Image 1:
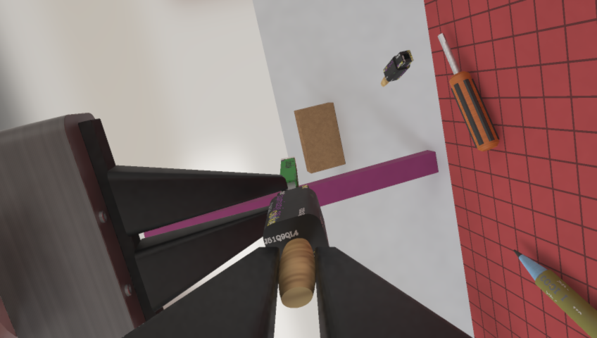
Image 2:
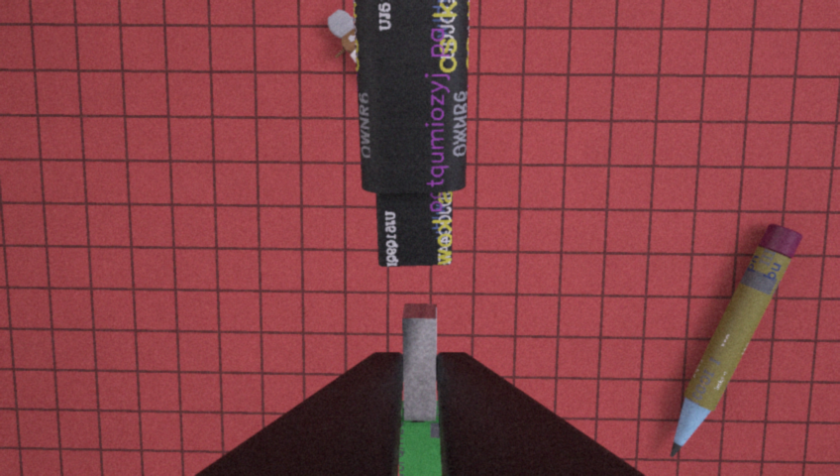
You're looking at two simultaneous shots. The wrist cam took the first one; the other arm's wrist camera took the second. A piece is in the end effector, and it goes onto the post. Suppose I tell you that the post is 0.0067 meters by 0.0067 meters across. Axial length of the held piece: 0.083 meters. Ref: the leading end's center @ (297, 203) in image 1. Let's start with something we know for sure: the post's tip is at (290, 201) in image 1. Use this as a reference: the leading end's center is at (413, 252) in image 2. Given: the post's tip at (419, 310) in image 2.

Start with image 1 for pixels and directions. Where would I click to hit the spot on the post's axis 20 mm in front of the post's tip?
(290, 214)
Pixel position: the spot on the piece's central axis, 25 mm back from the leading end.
(297, 222)
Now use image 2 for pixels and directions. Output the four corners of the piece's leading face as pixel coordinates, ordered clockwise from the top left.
(378, 240), (445, 238), (452, 265), (378, 267)
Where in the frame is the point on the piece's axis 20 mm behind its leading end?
(412, 155)
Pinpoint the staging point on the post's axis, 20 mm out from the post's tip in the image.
(419, 217)
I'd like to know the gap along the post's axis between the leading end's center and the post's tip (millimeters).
11
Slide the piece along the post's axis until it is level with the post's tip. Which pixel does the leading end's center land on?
(414, 303)
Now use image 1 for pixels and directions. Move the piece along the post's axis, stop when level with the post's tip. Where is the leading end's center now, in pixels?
(296, 197)
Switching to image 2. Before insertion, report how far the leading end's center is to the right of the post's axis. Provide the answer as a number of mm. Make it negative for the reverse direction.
-1
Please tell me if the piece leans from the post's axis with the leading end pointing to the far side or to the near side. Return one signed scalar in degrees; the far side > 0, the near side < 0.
1
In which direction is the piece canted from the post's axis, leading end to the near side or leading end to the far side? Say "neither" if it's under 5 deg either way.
neither
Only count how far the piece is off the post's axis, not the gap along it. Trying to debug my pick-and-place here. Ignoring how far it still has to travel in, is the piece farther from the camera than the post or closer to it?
Farther
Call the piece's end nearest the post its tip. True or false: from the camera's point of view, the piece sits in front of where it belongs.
False
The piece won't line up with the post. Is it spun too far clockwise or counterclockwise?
It's spun 6° too far counterclockwise.
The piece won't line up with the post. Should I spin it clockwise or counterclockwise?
Spin it 6° clockwise.
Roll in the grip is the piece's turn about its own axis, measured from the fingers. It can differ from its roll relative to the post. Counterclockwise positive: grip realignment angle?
-17°
